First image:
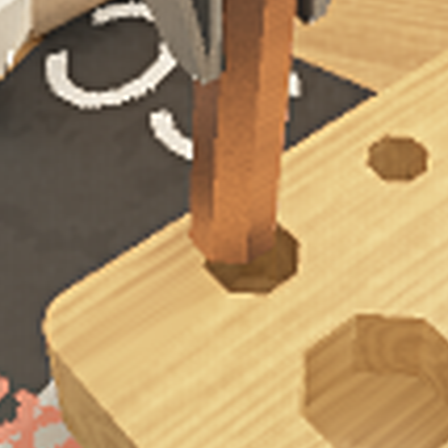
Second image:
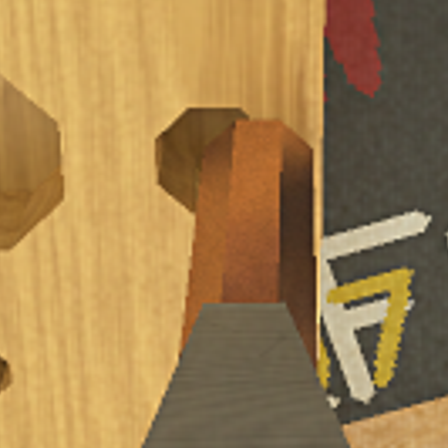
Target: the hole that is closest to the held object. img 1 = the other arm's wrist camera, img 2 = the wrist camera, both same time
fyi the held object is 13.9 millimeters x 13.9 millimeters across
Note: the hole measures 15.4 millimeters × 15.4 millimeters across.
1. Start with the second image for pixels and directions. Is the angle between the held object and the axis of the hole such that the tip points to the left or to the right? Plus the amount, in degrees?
0°
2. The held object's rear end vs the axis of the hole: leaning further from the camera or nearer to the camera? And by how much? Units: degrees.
5° further
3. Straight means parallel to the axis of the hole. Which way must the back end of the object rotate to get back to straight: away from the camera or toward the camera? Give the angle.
Toward the camera, 5°
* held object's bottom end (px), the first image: (233, 230)
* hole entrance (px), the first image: (252, 255)
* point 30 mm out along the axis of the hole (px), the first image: (248, 133)
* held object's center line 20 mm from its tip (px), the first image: (238, 147)
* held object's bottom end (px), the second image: (258, 167)
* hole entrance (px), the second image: (215, 161)
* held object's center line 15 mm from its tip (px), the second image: (255, 233)
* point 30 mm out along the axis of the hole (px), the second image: (202, 286)
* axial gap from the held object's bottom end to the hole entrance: 0.7 mm
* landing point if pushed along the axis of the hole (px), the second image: (258, 164)
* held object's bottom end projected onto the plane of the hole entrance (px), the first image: (233, 233)
